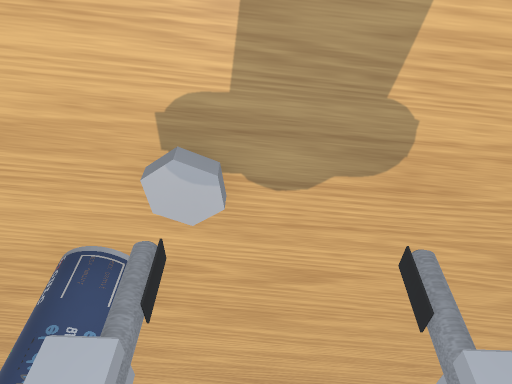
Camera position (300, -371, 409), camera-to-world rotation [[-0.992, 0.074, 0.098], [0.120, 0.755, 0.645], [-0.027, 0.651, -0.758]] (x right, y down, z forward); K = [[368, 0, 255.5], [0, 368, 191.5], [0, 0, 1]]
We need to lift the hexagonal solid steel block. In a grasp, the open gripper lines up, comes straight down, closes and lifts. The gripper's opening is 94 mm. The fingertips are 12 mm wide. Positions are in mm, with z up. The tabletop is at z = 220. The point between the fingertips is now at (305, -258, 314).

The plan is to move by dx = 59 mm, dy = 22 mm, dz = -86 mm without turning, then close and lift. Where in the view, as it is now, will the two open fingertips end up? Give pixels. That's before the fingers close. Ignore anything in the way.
(113, 171) and (263, 175)

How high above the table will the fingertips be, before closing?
7 mm

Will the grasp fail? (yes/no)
no

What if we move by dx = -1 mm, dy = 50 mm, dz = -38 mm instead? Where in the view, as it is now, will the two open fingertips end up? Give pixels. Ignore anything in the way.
(205, 255) and (373, 260)

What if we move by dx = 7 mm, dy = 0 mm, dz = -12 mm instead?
(155, 226) and (377, 233)

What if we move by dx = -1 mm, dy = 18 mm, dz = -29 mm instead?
(190, 226) and (383, 232)

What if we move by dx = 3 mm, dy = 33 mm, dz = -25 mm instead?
(188, 253) and (373, 259)

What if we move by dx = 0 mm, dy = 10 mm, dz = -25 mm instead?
(181, 221) and (384, 228)

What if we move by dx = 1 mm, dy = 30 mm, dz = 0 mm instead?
(180, 292) and (389, 299)

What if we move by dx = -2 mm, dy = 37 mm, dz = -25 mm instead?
(198, 258) and (382, 264)

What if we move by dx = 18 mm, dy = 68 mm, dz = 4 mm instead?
(165, 342) and (348, 349)
